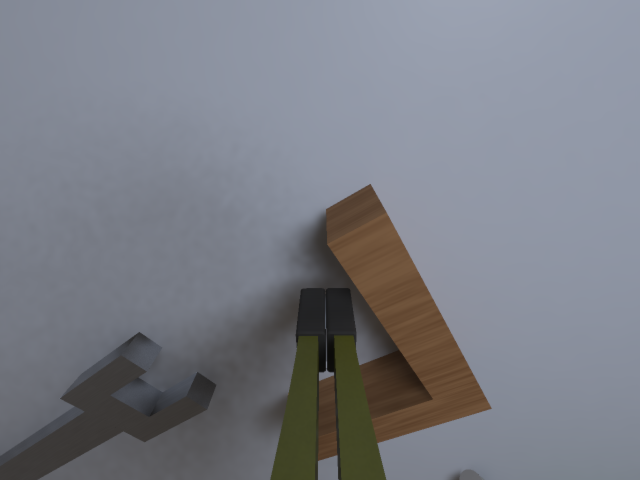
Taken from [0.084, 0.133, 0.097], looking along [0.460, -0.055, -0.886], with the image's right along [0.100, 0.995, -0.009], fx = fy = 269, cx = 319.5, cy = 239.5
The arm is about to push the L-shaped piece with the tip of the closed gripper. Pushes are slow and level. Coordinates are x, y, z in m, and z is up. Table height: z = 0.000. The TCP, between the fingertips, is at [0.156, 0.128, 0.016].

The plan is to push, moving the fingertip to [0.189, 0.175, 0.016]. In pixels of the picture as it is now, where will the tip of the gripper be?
[440, 356]

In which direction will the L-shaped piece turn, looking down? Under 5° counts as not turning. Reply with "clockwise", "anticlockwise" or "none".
clockwise

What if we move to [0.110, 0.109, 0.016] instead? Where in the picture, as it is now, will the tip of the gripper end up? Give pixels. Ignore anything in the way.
[253, 198]

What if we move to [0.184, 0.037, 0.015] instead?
[135, 366]

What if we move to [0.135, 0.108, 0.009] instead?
[269, 254]

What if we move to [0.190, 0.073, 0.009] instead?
[220, 357]
